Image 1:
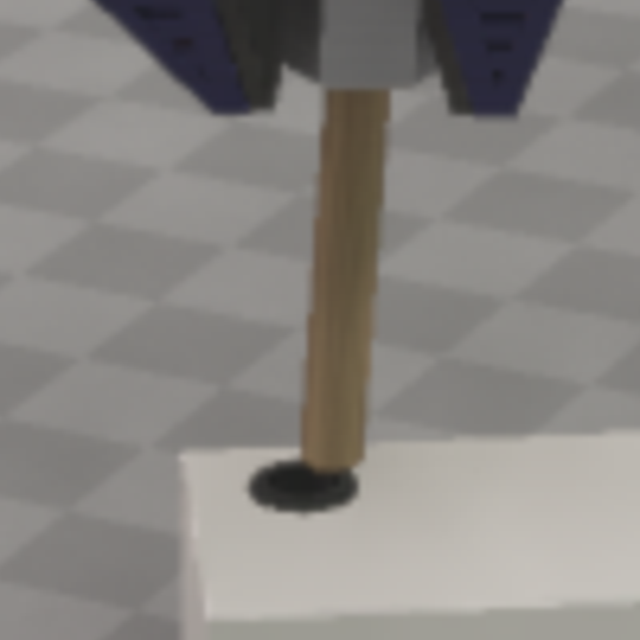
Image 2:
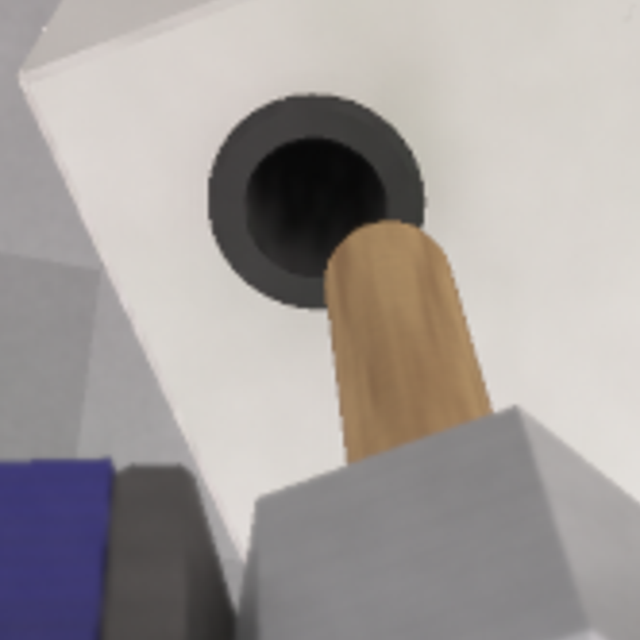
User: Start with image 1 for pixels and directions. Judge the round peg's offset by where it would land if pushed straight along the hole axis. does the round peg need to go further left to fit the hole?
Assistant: yes
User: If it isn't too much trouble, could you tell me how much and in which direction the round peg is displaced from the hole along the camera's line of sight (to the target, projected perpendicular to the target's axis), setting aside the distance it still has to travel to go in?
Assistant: 3.3 mm toward the camera
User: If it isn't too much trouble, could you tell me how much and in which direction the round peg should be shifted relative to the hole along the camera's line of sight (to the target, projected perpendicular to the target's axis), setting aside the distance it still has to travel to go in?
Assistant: 3.3 mm away from the camera
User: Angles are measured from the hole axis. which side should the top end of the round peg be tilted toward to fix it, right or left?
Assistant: left
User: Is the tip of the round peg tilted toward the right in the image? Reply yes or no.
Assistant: no
